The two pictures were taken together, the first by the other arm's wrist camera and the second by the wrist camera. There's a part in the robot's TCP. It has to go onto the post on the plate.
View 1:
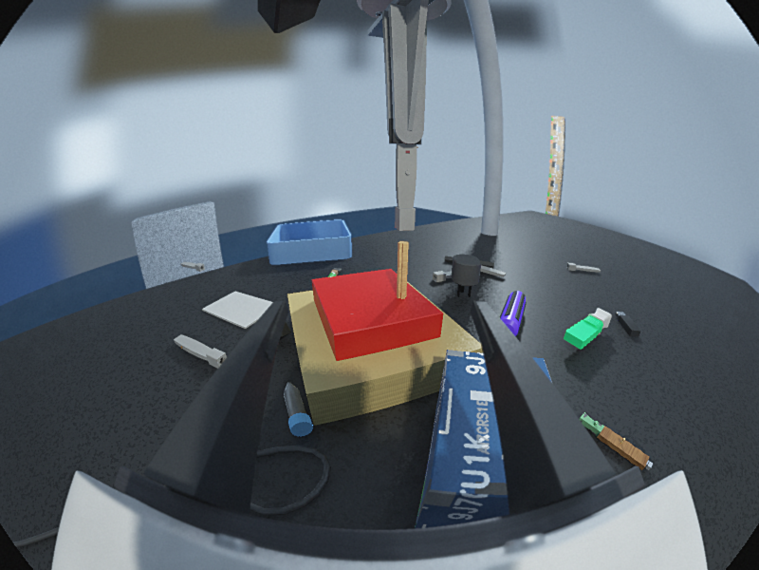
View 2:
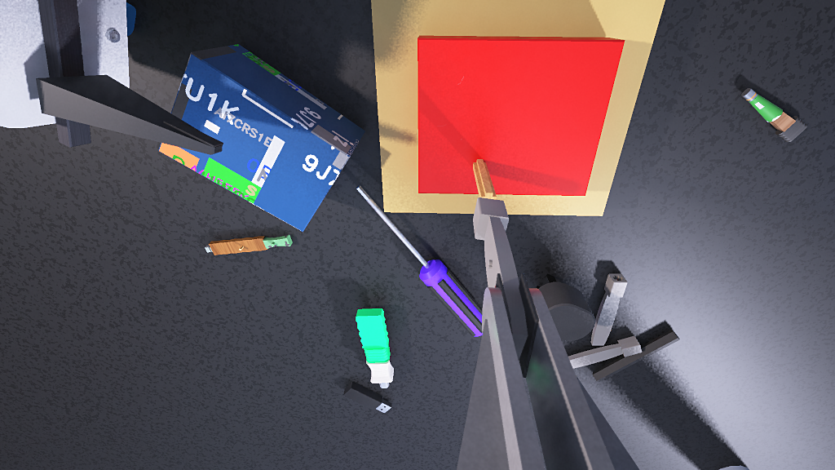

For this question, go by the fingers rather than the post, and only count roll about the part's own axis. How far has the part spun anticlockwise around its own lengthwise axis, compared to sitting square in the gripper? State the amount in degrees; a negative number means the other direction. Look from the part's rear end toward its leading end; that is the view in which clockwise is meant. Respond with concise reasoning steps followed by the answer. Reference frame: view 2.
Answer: Across its leading end, its midline runs from [475, 208] to [501, 212]
Square in the fingers, that would run from [474, 210] to [501, 211]
So it's rolled about 7° clockwise
Answer: -7
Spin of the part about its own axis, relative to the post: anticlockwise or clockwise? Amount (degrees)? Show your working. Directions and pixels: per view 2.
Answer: Across its leading end, its midline runs from [475, 208] to [501, 212]
Matched to the post, that would run from [474, 210] to [501, 211]
So it's rolled about 7° clockwise
Answer: 7° clockwise
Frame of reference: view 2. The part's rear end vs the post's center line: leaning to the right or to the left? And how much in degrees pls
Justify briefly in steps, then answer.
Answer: Leading end at [488, 210]
50 mm back along its center line: [504, 294]
If it were straight, that would be at [509, 295]
The difference has a component of 4.8 px to the left
At about 3.76 px/mm, that's 4.8 / 3.76 = 1.3 mm
Its rear end leans asin(1.3 / 50) = 1° that way, so its leading end points to the right
Answer: 1° left
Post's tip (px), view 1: [403, 242]
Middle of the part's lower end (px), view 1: [404, 228]
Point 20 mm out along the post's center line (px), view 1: [403, 212]
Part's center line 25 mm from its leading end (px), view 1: [405, 190]
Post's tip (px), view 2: [488, 199]
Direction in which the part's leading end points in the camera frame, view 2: [0.05, -0.52, 0.85]
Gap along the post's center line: 9.3 mm
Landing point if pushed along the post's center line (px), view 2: [485, 200]
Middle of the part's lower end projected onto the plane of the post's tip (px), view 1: [404, 242]
